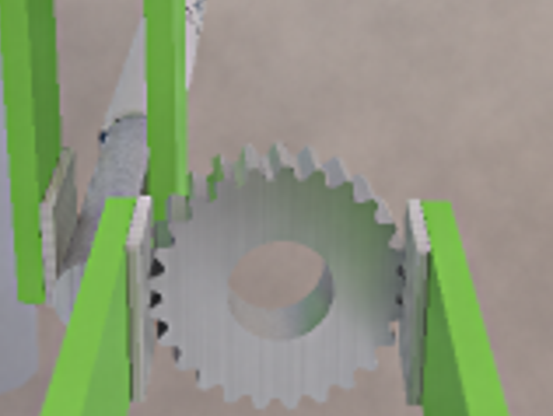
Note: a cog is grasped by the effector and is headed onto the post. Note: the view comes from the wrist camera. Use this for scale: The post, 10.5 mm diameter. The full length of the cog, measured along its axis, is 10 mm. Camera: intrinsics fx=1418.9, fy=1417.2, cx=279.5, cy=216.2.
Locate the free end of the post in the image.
(93, 299)
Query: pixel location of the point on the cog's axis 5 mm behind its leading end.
(277, 276)
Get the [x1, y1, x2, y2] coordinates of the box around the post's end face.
[52, 262, 135, 336]
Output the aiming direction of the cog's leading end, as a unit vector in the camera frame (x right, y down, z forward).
[-0.09, -0.33, 0.94]
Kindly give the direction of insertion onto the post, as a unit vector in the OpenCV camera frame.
[0.00, -0.39, 0.92]
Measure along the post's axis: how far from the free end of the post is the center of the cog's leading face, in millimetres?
1.9 mm
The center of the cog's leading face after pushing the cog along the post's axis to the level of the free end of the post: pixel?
(273, 255)
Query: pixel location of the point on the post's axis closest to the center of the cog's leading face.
(92, 306)
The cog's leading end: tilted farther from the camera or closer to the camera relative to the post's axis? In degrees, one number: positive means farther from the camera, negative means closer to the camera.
4.5
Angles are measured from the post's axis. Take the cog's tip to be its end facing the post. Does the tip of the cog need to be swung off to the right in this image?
Yes.
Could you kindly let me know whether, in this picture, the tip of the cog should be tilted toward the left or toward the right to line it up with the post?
The tip should be tilted toward the right.
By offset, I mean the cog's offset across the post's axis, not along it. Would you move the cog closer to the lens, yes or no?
No
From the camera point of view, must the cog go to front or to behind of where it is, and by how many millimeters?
To behind, 9.9 mm
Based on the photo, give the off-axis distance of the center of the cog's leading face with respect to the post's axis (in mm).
23.6 mm
